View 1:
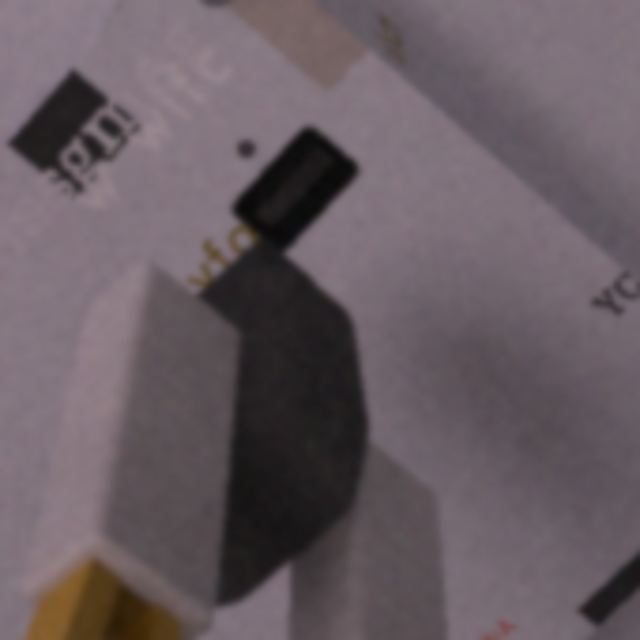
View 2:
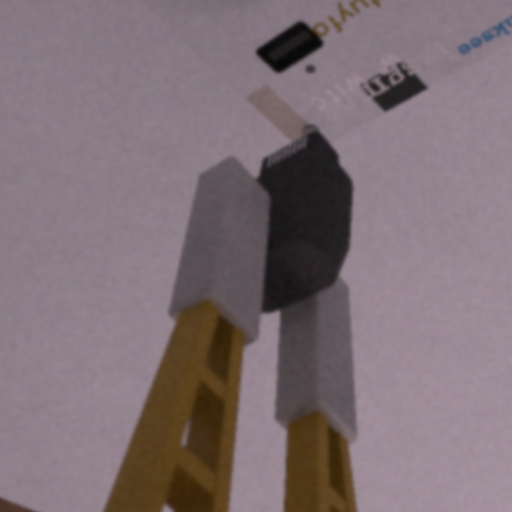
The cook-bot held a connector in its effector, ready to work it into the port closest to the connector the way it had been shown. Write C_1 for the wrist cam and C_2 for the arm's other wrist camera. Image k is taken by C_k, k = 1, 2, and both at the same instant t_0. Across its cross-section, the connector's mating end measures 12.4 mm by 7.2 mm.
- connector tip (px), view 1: [241, 304]
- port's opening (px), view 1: [295, 189]
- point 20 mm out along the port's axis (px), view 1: [290, 257]
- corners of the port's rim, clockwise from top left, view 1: [308, 120], [365, 168], [282, 257], [225, 210]
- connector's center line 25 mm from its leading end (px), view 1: [245, 479]
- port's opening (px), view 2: [289, 47]
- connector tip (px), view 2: [300, 158]
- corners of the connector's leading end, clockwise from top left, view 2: [260, 159], [317, 127], [341, 157], [284, 187]
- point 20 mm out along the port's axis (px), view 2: [282, 111]
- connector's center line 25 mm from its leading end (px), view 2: [284, 256]
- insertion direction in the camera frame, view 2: [0.08, -0.63, 0.77]
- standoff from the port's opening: 31.5 mm
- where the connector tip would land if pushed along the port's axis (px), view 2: [308, 51]
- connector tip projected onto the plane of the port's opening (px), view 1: [257, 188]

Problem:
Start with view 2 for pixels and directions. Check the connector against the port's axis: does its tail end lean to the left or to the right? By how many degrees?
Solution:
left, 3°

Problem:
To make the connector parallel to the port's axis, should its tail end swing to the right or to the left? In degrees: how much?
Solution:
right, 3°

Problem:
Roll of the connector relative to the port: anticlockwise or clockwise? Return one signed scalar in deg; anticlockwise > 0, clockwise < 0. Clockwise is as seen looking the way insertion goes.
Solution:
-3

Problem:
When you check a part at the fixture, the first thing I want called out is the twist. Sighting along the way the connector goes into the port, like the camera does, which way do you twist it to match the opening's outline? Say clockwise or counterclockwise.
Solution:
counterclockwise

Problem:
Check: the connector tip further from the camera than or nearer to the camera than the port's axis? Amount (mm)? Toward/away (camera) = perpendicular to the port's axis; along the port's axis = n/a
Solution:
further, 0.4 mm

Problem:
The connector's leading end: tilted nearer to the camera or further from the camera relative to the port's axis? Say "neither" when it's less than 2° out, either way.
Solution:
further

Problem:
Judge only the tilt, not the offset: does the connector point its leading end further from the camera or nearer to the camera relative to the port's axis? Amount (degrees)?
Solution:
further, 8°
